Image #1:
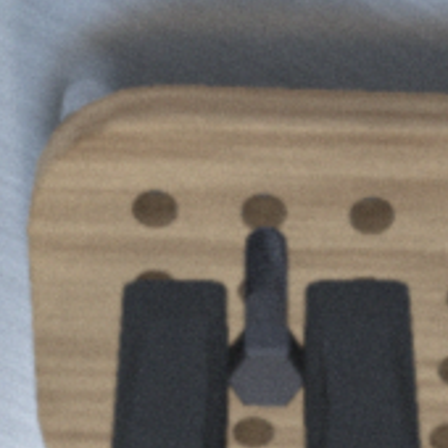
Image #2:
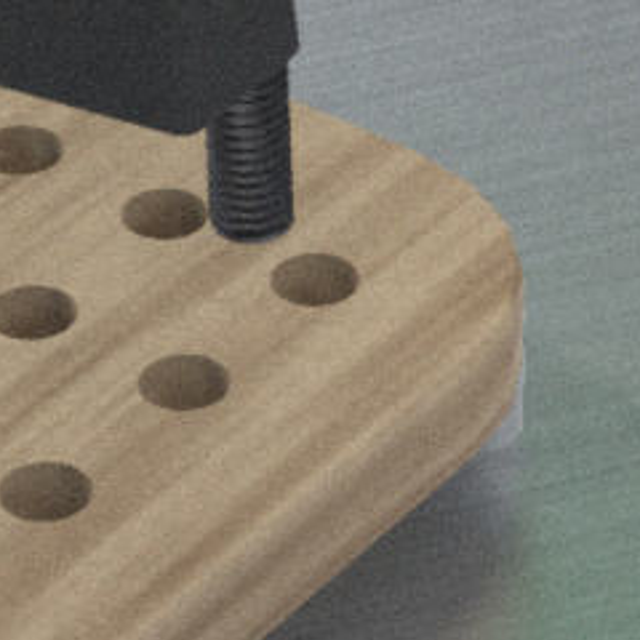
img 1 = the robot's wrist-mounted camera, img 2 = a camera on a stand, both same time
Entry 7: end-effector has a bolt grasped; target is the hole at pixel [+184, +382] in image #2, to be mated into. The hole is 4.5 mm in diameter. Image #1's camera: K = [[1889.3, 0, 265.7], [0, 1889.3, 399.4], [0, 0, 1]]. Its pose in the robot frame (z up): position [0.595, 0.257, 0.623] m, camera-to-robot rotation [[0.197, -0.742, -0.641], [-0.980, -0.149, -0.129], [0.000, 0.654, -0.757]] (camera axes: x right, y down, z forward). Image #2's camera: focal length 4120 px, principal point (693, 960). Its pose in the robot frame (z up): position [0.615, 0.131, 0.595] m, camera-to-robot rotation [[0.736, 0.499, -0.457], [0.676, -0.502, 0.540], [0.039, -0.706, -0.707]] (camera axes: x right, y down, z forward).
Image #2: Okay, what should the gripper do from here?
Move the bolt 4 mm to the left and 3 mm away from the viewer. Then slide it straight in.
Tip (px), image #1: (266, 242)
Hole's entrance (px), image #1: (263, 212)
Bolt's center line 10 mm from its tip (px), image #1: (266, 310)
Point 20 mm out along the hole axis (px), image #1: (263, 343)
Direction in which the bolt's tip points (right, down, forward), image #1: [0.00, -0.65, 0.76]
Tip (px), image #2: (251, 221)
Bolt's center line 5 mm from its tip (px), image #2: (247, 130)
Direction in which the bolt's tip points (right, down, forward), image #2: [-0.04, 0.71, 0.71]
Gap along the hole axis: 11 mm
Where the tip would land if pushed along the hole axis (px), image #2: (260, 418)
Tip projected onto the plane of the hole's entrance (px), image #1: (266, 172)

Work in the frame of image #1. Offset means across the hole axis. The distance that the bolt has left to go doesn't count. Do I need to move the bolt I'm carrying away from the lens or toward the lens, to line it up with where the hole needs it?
I need to move it away from the lens.
